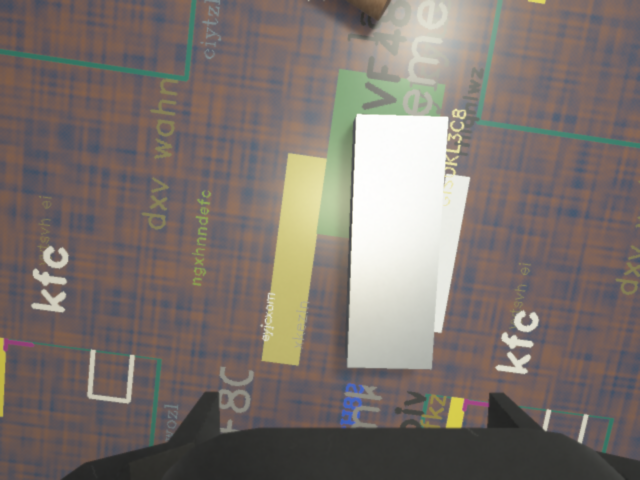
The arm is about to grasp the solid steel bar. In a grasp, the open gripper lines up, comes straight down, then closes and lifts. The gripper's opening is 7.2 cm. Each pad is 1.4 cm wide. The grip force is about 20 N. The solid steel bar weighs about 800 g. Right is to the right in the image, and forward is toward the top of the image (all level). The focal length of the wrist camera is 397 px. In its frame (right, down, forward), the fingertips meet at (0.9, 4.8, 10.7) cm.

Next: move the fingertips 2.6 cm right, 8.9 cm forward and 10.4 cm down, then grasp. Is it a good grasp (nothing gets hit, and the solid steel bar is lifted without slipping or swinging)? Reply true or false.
false
